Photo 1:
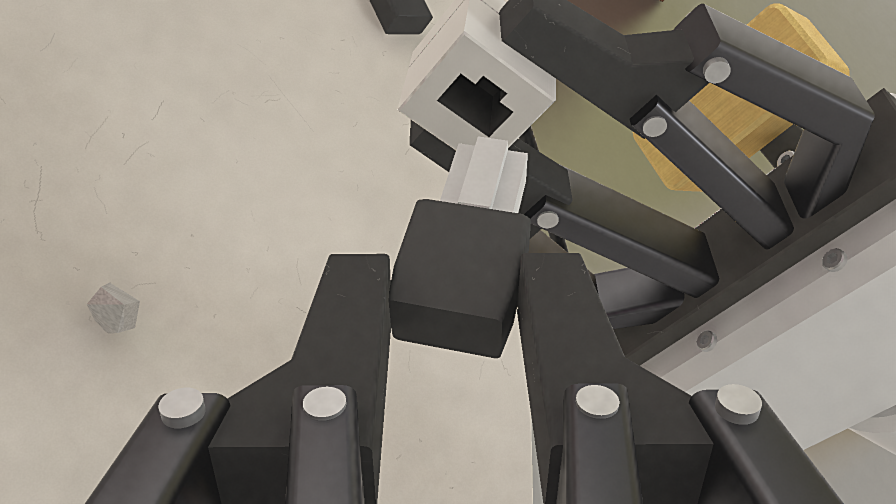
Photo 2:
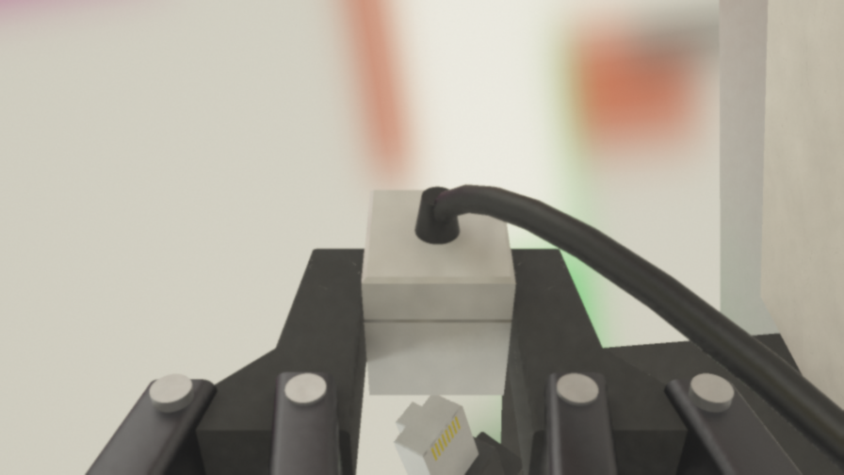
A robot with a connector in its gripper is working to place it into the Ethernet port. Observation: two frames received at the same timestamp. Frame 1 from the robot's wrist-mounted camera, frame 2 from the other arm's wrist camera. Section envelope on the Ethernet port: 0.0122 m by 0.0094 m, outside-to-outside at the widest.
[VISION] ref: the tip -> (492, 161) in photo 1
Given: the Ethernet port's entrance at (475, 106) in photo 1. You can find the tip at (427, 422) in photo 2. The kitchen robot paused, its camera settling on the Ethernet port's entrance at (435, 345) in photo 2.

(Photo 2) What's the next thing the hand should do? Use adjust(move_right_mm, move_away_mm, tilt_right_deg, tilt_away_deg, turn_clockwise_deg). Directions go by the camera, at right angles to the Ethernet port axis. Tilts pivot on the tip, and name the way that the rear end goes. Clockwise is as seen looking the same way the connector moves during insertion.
adjust(1.1, 4.2, -14, 0, 37)
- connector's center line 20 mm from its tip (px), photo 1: (466, 253)
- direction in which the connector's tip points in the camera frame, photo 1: [0.23, -0.77, 0.59]
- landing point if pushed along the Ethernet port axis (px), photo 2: (428, 365)
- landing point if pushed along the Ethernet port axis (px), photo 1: (497, 114)
